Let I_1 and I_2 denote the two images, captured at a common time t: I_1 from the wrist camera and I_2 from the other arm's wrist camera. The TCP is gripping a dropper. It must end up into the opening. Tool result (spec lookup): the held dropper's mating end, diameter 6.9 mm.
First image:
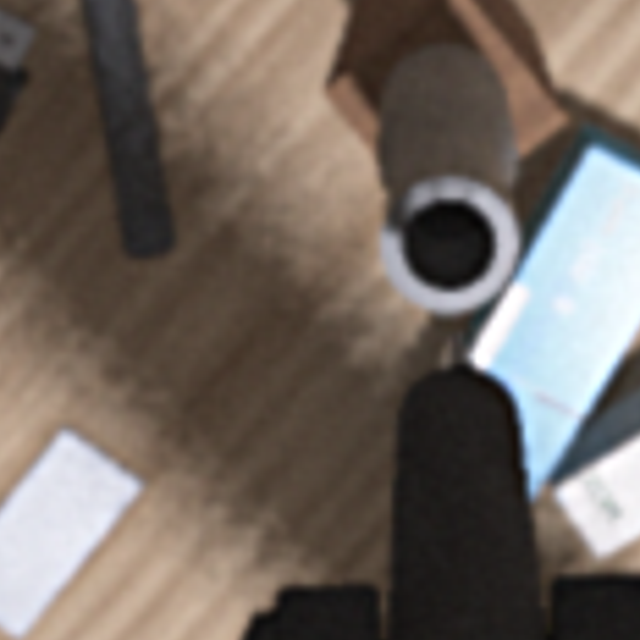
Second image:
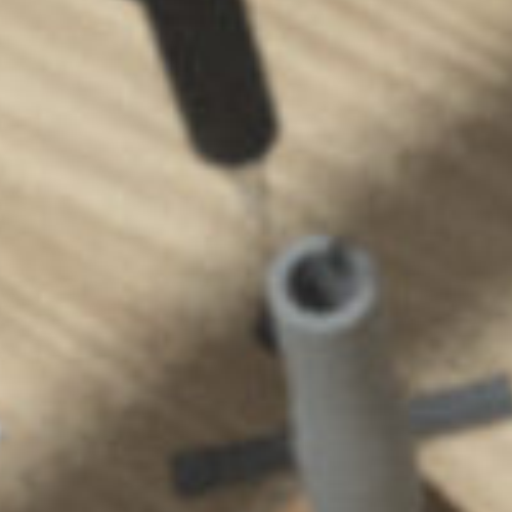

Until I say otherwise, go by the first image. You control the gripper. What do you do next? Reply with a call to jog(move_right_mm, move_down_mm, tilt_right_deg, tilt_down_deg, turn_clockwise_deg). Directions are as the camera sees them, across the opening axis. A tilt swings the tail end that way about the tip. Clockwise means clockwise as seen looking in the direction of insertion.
jog(-0.6, -5.8, 0, -2, 0)
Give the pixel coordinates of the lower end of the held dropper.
(456, 337)
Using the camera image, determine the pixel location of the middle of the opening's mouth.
(449, 245)
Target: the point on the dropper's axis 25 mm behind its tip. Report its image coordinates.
(459, 422)
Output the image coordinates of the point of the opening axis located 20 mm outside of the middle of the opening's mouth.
(450, 291)
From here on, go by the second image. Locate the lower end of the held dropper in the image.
(266, 232)
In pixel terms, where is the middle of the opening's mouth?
(322, 282)
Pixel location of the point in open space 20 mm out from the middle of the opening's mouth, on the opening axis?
(307, 208)
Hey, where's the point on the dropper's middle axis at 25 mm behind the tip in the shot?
(234, 131)
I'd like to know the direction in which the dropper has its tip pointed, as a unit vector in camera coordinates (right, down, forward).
[0.00, 0.46, 0.89]
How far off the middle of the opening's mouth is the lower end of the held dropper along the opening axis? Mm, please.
16.2 mm
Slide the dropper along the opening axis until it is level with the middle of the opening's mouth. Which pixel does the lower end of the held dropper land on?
(280, 290)
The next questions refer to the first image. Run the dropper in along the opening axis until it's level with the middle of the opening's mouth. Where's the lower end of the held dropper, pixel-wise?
(454, 296)
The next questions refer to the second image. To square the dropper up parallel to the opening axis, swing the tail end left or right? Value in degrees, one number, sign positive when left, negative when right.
-2
